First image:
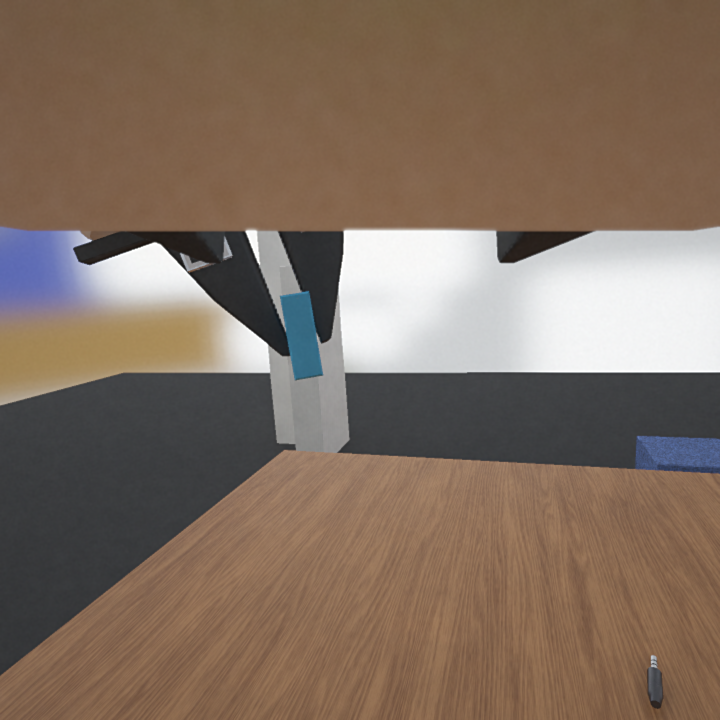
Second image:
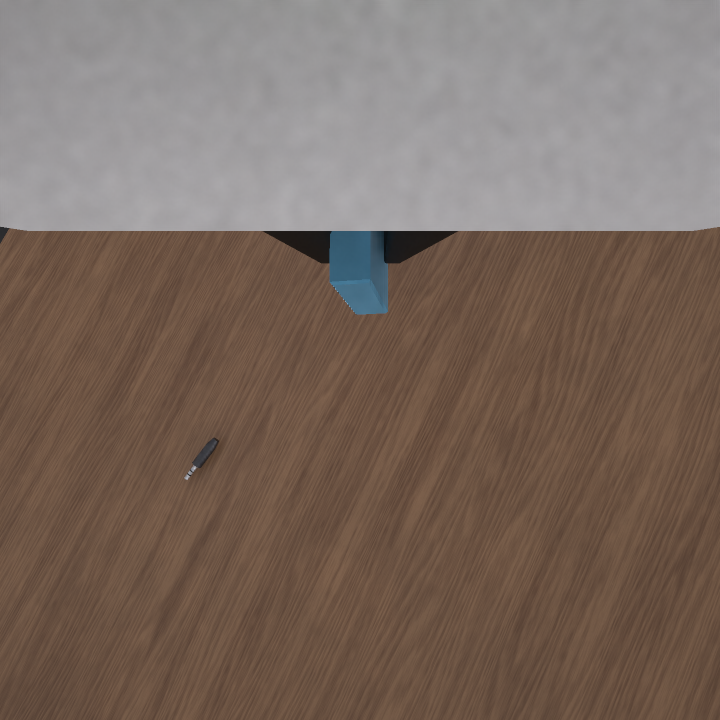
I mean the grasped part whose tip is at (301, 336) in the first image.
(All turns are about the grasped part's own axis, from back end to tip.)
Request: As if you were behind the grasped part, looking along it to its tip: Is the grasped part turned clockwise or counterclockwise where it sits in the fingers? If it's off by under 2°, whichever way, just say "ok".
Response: Counterclockwise

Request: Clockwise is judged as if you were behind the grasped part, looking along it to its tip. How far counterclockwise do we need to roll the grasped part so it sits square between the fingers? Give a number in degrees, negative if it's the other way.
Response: -11

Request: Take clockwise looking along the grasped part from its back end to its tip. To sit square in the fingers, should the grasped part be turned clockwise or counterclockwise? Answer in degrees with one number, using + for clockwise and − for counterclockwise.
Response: 11

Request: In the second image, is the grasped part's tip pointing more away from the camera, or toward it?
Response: Away
